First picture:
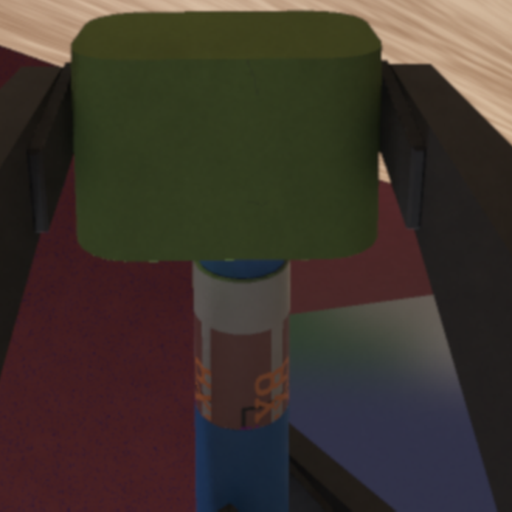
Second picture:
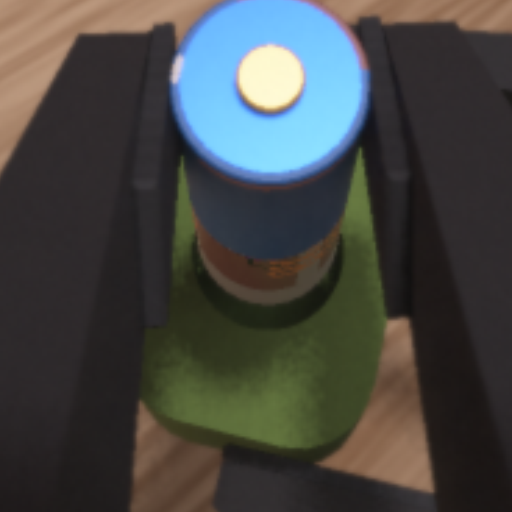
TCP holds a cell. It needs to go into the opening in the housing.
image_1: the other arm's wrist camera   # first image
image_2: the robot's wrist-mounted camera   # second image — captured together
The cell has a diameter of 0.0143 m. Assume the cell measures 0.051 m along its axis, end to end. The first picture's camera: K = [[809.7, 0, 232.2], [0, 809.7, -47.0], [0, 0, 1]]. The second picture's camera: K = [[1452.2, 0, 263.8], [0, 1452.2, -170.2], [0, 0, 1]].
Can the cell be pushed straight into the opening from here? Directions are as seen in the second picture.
Yes. It's lined up and straight, so slide it straight in.
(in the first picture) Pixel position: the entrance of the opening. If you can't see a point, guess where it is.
(245, 211)
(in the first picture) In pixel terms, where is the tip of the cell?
(241, 254)
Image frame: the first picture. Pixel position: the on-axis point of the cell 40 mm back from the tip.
(242, 496)
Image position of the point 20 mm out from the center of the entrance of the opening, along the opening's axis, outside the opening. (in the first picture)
(245, 336)
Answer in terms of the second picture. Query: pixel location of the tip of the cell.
(267, 231)
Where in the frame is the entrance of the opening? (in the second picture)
(267, 250)
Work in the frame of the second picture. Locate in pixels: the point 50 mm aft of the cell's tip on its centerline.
(270, 82)
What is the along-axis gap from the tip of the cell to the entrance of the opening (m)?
0.0068 m
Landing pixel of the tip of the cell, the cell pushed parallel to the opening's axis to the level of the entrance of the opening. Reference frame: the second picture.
(267, 245)
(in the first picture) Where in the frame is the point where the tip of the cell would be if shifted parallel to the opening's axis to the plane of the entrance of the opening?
(241, 210)
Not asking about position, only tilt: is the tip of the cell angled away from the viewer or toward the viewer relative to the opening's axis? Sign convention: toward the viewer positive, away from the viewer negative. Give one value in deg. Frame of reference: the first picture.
0
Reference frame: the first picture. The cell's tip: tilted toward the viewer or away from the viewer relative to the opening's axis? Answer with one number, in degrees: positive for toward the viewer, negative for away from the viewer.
0
